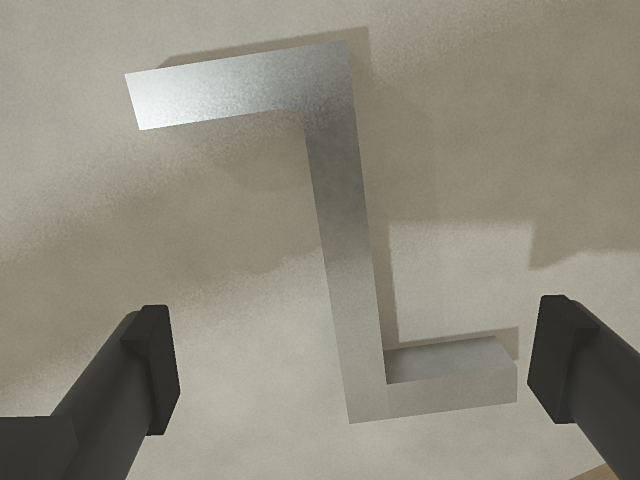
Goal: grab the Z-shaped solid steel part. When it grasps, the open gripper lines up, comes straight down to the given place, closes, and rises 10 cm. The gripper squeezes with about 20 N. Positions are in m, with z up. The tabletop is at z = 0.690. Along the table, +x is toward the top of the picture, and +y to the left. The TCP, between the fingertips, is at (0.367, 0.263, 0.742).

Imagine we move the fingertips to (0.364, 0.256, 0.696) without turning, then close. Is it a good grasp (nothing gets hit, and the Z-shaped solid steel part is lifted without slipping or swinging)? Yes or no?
Yes

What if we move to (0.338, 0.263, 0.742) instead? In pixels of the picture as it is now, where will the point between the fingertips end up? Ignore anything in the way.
(352, 436)

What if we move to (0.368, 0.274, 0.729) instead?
(312, 319)
